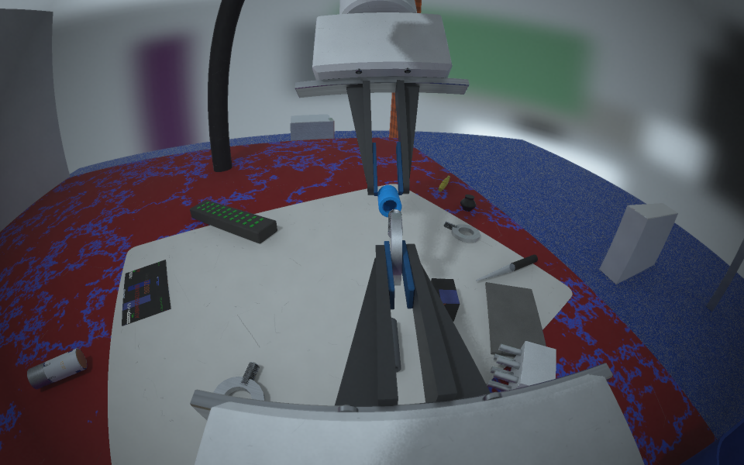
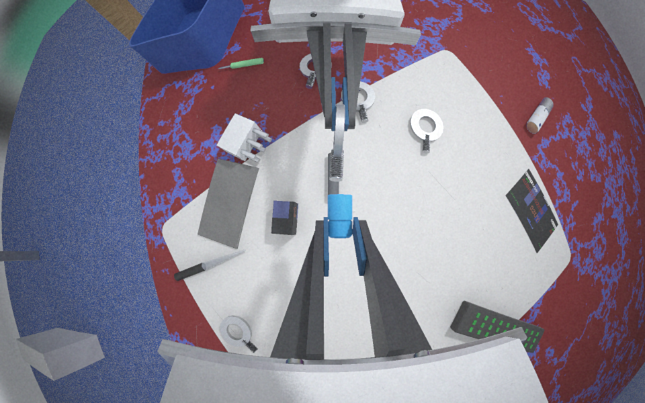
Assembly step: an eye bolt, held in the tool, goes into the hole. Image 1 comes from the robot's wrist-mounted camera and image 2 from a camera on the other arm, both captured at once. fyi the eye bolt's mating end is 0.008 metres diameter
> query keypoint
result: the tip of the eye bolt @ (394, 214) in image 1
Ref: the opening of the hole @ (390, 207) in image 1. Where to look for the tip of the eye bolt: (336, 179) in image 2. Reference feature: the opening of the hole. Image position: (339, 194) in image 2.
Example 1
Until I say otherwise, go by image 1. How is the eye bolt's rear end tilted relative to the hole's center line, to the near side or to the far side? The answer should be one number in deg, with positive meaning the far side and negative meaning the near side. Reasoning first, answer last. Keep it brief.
If it were straight, the eye bolt would be seen about 23° from end-on
It's seen about 34° from end-on
Its rear end leans 34 - 23 = 11° to the far side, so its tip points to the near side
Answer: 11
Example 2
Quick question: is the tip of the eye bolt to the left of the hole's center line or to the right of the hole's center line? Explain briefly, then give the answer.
Tip at (394, 214), hole at (390, 207)
Gap along the axis ≈ 8.7 mm
Pushed straight in, it lands at (393, 208)
Its miss has a component of 3.1 px right
Scale that way ≈ 1.66 px/mm
Offset = 3.1 / 1.66 = 1.9 mm
Answer: Right
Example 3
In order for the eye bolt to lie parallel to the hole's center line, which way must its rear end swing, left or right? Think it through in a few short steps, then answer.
Tip at (394, 214)
30 mm back along its center line: (395, 248)
If it were straight, that would be at (400, 238)
The difference has a component of 6.1 px left
At about 2.05 px/mm, that's 6.1 / 2.05 = 3.0 mm
Its rear end leans asin(3.0 / 30) = 6° that way, so its tip points right
Answer: Right
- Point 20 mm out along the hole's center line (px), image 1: (392, 220)
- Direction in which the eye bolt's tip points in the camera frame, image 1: [0.05, -0.61, 0.79]
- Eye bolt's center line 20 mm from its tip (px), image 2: (337, 148)
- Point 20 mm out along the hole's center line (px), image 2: (339, 160)
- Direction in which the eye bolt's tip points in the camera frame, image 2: [-0.07, 0.97, -0.22]
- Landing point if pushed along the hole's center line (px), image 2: (336, 194)
